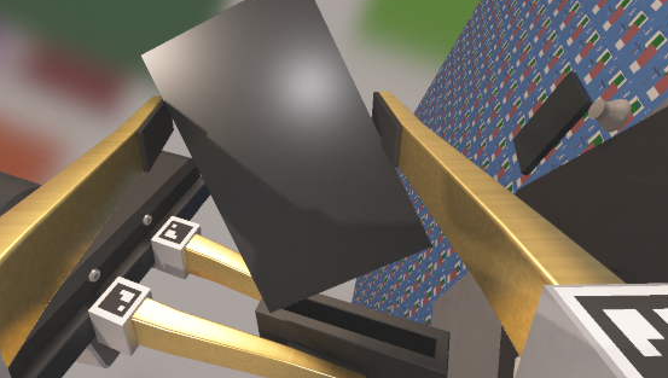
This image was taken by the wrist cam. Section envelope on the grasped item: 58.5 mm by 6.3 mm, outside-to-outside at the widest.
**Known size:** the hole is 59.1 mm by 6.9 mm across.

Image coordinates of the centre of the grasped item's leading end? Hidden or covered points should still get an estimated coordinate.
[348, 276]
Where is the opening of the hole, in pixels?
[347, 320]
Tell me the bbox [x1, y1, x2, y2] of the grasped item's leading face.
[270, 238, 432, 313]
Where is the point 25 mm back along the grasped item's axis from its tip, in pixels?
[316, 210]
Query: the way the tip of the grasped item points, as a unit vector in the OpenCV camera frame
[0.44, 0.90, 0.04]
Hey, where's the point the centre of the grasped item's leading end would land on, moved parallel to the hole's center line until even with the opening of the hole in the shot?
[349, 318]
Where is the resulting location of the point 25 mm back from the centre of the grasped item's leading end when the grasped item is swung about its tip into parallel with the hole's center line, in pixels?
[346, 218]
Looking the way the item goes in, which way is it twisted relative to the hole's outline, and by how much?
Counterclockwise, 24°
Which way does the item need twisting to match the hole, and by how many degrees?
Clockwise, 24°
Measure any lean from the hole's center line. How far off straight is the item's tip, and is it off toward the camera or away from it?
20°, toward the camera
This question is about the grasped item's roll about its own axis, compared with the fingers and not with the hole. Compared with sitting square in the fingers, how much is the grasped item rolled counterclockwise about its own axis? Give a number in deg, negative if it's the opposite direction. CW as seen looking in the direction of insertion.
-6
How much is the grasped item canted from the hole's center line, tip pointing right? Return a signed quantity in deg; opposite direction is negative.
+24
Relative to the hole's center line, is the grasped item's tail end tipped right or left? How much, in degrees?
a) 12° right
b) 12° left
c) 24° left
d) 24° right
c
